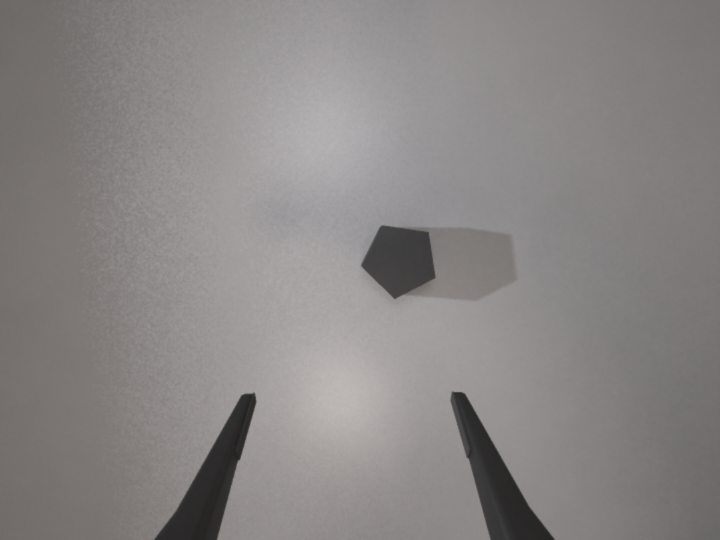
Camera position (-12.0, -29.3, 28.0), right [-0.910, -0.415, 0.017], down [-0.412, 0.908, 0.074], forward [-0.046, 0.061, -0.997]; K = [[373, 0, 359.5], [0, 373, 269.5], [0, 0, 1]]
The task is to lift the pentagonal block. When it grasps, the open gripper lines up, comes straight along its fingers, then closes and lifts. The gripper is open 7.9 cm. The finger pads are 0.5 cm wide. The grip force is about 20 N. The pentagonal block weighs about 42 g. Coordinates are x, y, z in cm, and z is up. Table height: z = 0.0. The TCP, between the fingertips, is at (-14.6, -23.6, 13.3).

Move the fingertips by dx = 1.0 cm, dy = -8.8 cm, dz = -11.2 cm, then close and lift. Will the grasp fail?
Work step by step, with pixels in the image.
Open fingertips: (335, 210) and (449, 210)
Their height above the table: 2.1 cm
Way in: clear.
Between the pads: nothing. They close 0.4 cm to the side of it.
Answer: Yes.
